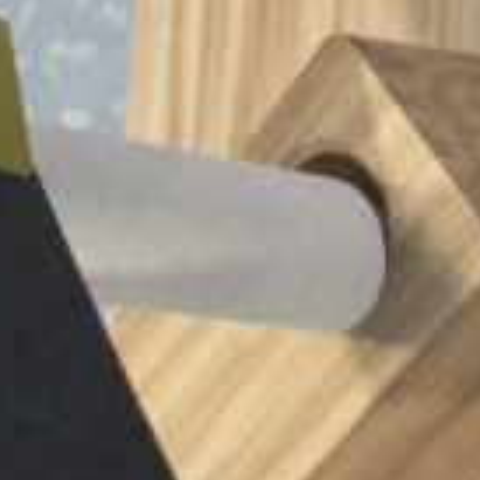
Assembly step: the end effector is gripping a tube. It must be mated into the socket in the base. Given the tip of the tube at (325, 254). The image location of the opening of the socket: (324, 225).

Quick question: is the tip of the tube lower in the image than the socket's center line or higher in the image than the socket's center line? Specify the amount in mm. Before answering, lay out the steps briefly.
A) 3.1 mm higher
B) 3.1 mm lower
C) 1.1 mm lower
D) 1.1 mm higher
Tip at (325, 254), socket at (324, 225)
Gap along the axis ≈ 2.7 mm
Pushed straight in, it lands at (344, 255)
Its miss has a component of 28.9 px toward the bottom of the picture
Scale that way ≈ 9.44 px/mm
Offset = 28.9 / 9.44 = 3.1 mm
Answer: B

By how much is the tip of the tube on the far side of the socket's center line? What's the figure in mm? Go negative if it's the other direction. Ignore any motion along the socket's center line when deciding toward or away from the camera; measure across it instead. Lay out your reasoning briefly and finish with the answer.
Tip at (325, 254), socket at (324, 225)
Gap along the axis ≈ 2.7 mm
Pushed straight in, it lands at (344, 255)
Its miss has a component of 19.4 px to the near side
Scale that way ≈ 6.76 px/mm
Offset = 19.4 / 6.76 = 2.9 mm
Answer: -2.9

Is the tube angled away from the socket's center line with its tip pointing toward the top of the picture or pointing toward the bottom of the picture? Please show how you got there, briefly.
Tip at (325, 254)
30 mm back along its center line: (110, 219)
If it were straight, that would be at (103, 238)
The difference has a component of 20.1 px toward the top of the picture
At about 10.42 px/mm, that's 20.1 / 10.42 = 1.9 mm
Its rear end leans asin(1.9 / 30) = 4° that way, so its tip points toward the bottom of the picture
Answer: down

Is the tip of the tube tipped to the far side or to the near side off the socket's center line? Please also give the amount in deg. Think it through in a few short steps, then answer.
If it were straight, the tube would be seen about 45° from end-on
It's seen about 43° from end-on
Its rear end leans 45 - 43 = 2° to the near side, so its tip points to the far side
Answer: 2° to the far side

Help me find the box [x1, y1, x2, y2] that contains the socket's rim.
[272, 150, 380, 303]

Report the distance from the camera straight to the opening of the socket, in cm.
18.4 cm

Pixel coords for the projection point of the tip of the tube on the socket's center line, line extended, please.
(306, 223)
